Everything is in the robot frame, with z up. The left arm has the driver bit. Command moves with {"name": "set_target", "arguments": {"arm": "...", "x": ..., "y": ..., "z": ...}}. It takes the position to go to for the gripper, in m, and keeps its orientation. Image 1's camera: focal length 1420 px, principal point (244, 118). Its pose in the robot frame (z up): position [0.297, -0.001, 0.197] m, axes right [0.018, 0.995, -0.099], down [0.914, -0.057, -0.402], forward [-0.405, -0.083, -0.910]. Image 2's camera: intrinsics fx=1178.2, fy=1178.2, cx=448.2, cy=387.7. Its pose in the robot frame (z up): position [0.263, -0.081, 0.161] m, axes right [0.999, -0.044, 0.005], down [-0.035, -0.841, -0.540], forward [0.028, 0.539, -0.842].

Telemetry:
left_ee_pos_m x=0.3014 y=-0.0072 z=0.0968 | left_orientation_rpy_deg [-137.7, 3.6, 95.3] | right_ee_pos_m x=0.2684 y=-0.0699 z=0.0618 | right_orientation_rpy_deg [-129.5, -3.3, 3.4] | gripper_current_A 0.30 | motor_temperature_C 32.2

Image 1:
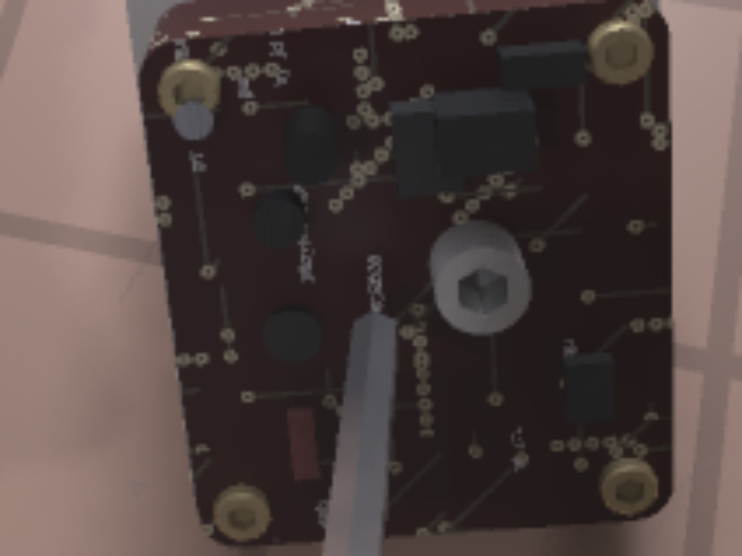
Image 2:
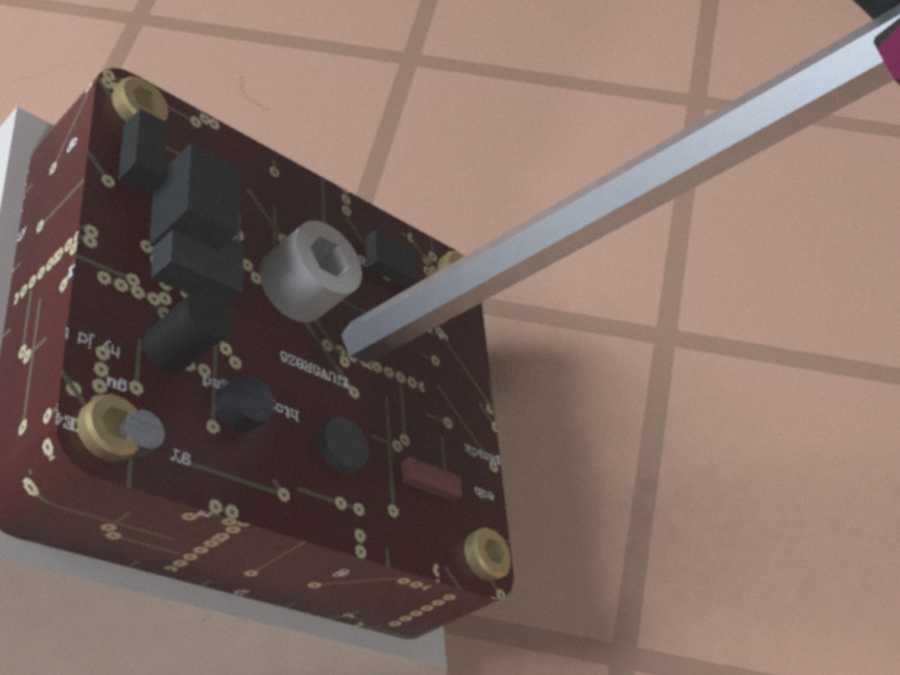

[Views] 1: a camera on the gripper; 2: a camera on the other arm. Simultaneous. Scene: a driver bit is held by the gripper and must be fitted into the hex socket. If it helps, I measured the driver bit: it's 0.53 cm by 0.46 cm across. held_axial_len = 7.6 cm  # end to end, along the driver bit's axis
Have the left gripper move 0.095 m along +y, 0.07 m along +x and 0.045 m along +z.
{"name": "set_target", "arguments": {"arm": "left", "x": 0.3714, "y": 0.0878, "z": 0.1418}}
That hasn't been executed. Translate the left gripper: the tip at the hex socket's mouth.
{"name": "set_target", "arguments": {"arm": "left", "x": 0.2982, "y": 0.0044, "z": 0.0989}}
